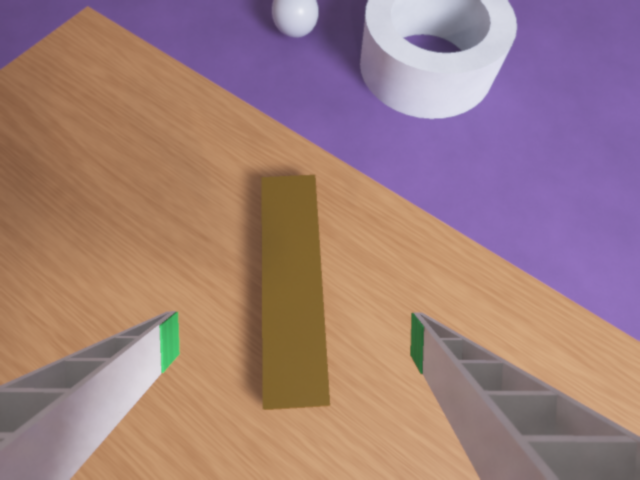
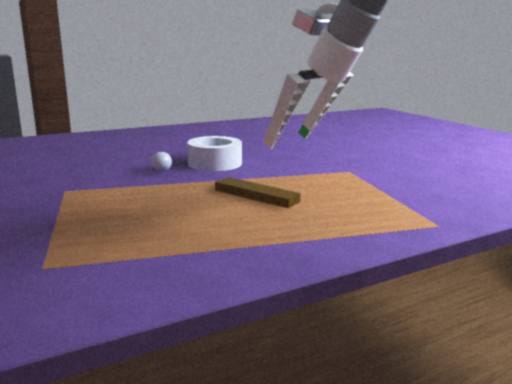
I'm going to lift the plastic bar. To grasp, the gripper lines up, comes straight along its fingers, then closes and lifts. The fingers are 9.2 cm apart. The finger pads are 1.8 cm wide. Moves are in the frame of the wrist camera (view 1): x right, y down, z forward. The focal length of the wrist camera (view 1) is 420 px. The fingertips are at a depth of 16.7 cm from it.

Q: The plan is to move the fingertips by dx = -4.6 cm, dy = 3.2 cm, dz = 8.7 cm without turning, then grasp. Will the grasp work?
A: No.

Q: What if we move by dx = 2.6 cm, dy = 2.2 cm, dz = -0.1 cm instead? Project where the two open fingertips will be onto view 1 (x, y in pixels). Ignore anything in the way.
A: (244, 390) and (477, 391)

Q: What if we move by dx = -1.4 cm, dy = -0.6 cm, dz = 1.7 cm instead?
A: (159, 311) and (369, 312)

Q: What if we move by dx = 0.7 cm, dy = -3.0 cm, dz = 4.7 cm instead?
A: (224, 254) and (404, 255)

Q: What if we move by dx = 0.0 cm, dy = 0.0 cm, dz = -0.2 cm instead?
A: (177, 333) and (411, 335)

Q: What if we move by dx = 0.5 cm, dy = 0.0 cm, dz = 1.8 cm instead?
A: (204, 323) and (413, 324)

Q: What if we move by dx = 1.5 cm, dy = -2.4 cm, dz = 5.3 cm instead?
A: (241, 265) and (417, 266)

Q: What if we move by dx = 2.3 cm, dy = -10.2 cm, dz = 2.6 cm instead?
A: (247, 97) and (448, 97)
